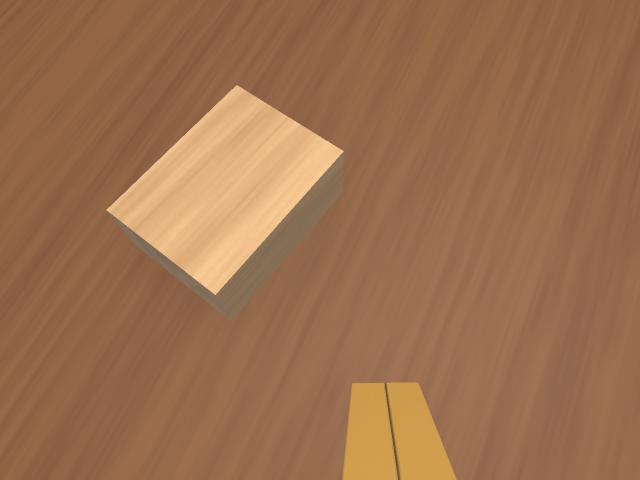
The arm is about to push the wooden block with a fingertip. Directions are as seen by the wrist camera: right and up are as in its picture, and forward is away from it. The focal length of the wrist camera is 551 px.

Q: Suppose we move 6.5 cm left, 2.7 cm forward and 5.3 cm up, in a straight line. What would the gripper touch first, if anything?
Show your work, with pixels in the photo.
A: Path of the gripper's tip: (384, 399) to (69, 119)
Height above the table: 1.1 cm to 1.1 cm
After 2.8 cm, a finger hits the wooden block at (232, 276).
Answer: The wooden block
